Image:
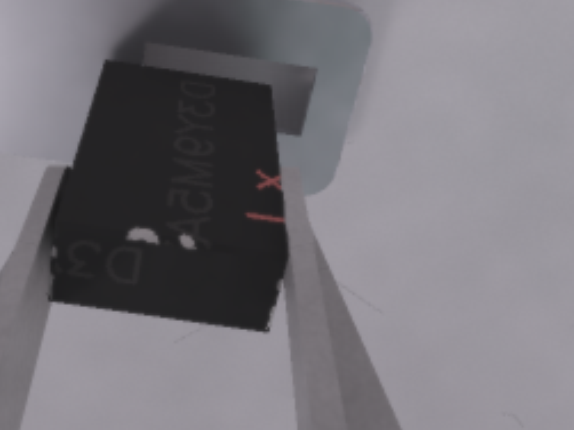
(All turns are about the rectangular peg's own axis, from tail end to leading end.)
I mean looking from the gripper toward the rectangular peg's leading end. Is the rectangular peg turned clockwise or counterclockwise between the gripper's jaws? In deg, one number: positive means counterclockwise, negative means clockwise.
-10
